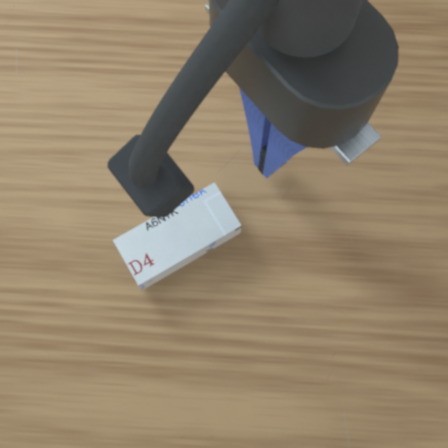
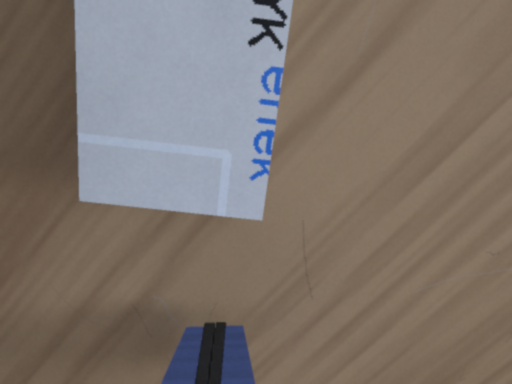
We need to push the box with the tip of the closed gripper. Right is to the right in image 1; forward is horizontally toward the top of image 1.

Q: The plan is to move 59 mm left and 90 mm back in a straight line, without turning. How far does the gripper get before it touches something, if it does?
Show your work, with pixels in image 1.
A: Path of the gripper's tip: (270, 164) to (179, 299)
Height above the table: 10 mm to 10 mm
After 34 mm, a finger hits the box at (225, 200).
Answer: About 34 mm
